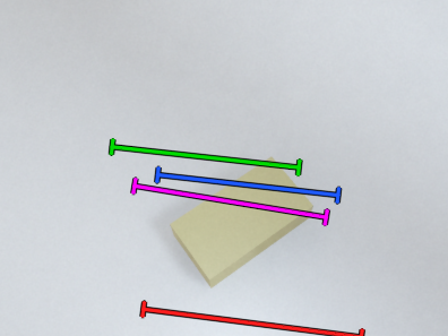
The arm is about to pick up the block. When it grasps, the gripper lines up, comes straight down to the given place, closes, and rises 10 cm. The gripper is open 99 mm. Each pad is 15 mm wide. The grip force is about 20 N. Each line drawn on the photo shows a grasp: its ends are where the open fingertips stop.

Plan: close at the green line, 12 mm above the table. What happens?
A finger catches its edge, and pushes it aside.
